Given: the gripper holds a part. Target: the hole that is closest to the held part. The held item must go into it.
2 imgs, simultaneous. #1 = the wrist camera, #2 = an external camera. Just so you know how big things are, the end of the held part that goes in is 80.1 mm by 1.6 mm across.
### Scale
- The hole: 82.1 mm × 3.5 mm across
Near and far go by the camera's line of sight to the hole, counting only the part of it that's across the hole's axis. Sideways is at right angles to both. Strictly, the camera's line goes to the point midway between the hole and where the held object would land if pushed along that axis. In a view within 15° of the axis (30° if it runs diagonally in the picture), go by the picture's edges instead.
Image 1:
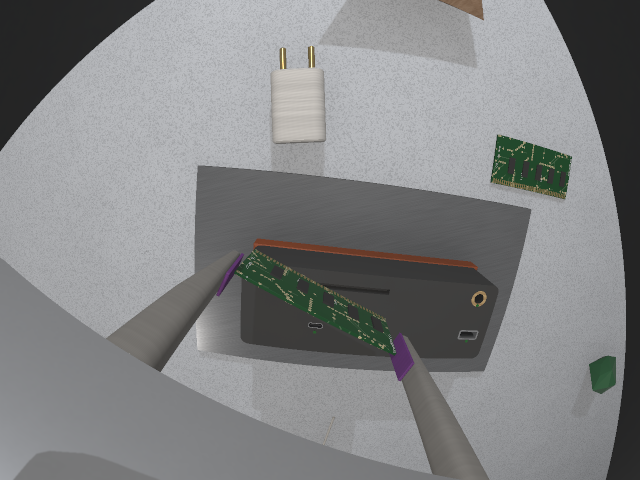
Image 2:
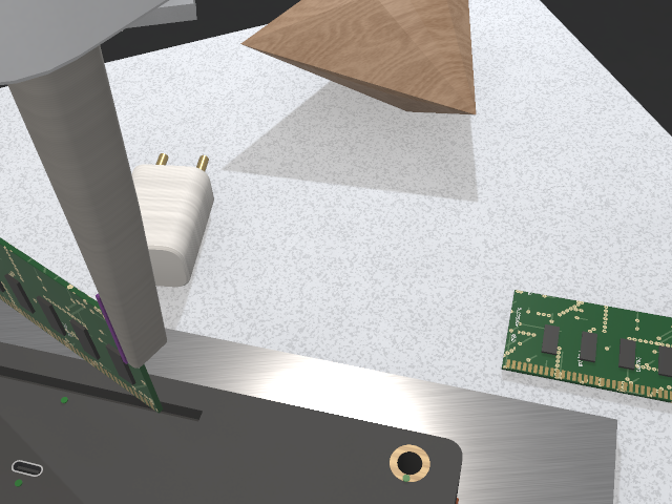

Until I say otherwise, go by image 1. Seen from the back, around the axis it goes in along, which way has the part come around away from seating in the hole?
Clockwise

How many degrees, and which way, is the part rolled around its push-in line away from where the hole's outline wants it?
22.4° clockwise.

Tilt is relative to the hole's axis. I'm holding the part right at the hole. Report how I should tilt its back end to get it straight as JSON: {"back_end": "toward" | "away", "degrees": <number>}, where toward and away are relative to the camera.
{"back_end": "away", "degrees": 2.2}

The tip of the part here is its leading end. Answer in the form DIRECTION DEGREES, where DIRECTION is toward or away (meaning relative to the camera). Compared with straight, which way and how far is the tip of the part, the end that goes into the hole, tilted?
away 2.2

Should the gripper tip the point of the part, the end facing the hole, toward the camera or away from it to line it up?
Toward the camera

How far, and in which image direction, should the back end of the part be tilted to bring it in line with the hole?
1.9° to the right

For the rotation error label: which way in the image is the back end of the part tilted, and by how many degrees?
Left, 1.9°

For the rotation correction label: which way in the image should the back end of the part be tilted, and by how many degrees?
Right, 1.9°

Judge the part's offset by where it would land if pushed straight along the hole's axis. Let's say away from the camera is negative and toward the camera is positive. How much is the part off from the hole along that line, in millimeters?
+6 mm

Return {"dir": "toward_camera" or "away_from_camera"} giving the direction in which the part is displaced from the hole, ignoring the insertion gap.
{"dir": "toward_camera"}

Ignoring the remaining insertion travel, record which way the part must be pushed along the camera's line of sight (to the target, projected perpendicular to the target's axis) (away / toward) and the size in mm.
Away, 6 mm
